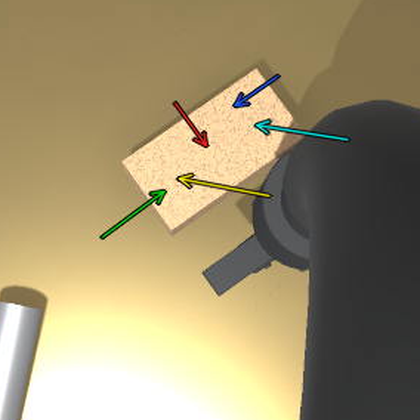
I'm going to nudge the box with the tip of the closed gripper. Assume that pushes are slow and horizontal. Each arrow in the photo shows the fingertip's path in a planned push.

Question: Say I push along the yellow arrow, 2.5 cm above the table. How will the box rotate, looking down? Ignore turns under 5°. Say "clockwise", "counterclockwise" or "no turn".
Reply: clockwise
